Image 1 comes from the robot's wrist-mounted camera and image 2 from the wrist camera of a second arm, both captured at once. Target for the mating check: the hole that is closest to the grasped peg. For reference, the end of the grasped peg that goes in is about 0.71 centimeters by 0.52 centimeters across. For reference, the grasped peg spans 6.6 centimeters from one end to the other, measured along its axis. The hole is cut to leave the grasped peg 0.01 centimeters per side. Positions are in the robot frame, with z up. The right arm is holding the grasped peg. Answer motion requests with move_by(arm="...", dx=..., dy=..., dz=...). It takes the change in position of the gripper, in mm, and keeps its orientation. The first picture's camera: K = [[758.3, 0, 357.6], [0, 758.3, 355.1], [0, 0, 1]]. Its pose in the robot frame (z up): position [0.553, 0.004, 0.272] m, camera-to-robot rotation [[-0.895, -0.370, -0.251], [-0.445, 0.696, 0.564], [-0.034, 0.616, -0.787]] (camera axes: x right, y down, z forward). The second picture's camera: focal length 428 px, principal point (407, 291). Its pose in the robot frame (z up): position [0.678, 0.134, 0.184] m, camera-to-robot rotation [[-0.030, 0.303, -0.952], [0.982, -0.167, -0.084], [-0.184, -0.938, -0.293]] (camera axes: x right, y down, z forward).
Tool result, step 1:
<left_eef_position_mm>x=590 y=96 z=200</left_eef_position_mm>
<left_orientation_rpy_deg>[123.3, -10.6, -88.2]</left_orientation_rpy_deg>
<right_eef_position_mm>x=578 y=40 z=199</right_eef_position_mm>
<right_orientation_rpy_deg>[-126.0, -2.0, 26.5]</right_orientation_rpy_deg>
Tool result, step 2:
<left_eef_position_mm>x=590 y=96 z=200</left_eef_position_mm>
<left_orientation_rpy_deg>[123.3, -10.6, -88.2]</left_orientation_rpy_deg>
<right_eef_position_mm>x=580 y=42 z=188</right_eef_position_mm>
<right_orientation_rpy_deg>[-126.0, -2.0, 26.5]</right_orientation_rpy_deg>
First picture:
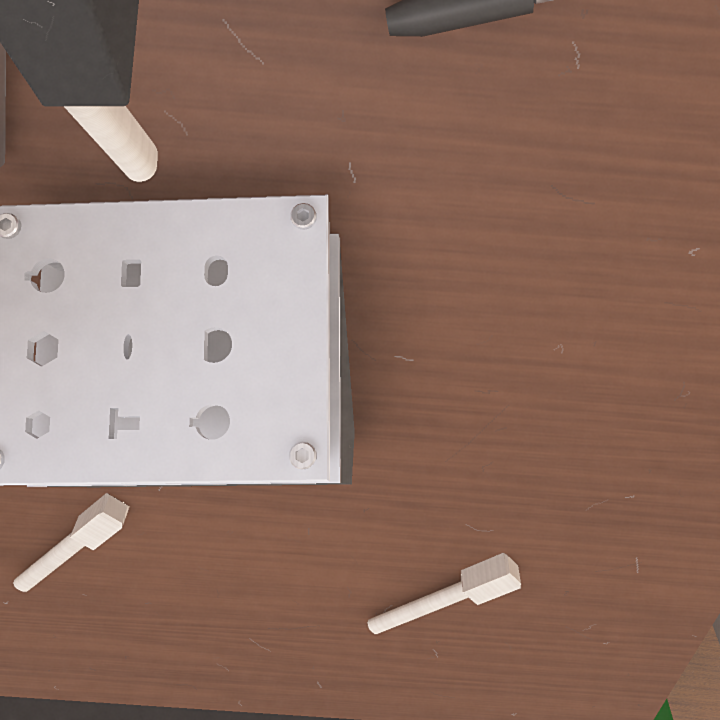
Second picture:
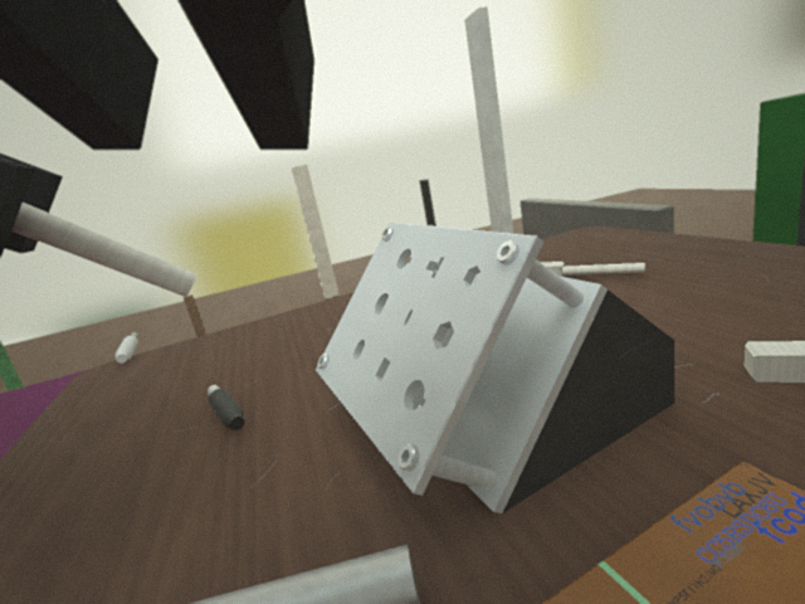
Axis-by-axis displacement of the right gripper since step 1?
x=2 y=2 z=-11

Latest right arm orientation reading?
[-126.0, -2.0, 26.5]

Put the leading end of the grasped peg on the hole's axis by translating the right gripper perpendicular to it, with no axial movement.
move_by(arm="right", dx=1, dy=2, dz=1)

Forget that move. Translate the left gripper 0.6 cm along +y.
move_by(arm="left", dx=0, dy=6, dz=0)
